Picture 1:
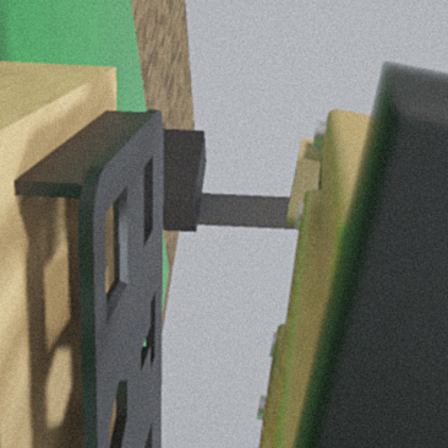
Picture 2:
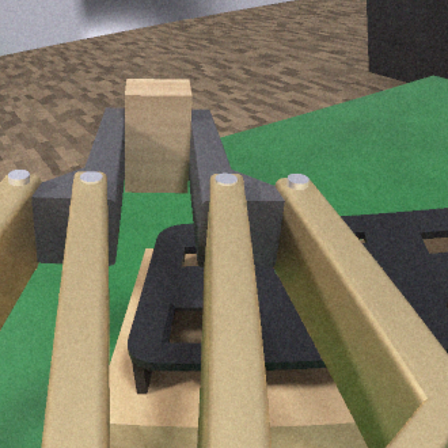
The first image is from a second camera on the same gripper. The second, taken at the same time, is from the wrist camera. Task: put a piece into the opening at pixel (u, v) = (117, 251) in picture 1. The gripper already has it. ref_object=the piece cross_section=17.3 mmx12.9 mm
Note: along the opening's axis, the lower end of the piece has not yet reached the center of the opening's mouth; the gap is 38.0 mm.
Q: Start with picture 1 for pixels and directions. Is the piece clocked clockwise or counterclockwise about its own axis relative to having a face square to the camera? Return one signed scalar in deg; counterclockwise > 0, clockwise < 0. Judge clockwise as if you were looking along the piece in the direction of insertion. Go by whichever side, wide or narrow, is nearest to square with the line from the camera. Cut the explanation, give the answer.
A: 24
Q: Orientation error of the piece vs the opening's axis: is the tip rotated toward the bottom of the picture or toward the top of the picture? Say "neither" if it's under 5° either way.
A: up
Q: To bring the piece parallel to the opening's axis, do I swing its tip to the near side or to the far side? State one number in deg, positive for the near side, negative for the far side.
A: 0
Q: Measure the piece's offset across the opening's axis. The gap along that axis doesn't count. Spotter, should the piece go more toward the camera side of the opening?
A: Yes
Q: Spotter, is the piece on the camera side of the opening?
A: No
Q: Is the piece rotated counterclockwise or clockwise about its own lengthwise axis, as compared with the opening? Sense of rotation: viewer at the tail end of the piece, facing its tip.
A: counterclockwise
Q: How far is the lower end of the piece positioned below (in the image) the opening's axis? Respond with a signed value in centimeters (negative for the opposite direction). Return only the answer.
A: -1.79
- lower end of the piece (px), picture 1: (293, 180)
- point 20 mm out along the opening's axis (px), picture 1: (208, 256)
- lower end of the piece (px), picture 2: (156, 181)
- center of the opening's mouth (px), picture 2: (207, 320)
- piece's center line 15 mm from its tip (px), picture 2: (157, 133)
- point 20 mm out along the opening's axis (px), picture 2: (204, 263)
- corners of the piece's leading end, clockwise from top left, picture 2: (127, 170), (185, 171), (187, 193), (125, 192)
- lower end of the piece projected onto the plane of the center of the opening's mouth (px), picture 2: (168, 290)
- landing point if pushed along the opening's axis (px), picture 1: (132, 172)
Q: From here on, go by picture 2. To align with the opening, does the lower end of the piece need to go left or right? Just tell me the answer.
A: right
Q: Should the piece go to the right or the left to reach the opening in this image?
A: The right
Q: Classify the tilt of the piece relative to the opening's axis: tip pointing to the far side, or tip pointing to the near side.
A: far side
